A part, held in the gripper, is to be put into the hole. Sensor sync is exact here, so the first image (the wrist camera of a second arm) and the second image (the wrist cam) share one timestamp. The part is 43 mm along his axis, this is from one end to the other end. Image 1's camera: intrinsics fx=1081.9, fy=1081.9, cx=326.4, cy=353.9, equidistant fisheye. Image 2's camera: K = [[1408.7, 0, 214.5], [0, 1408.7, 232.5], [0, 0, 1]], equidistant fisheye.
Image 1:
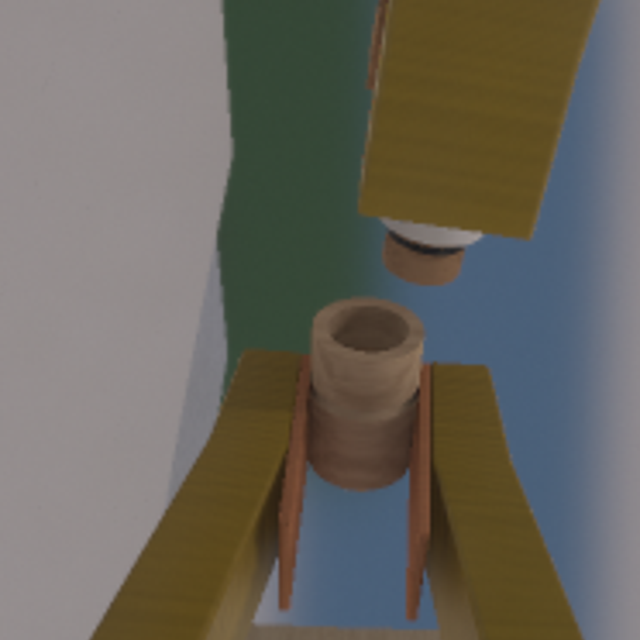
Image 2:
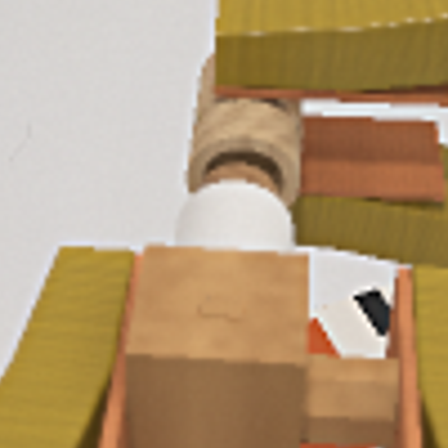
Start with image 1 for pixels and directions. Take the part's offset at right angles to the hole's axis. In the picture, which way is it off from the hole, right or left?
right

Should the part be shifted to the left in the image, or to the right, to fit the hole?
It should be shifted to the left.

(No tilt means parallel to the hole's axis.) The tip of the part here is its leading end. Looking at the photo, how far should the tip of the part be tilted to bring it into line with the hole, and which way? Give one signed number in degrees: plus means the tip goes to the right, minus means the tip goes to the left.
6°
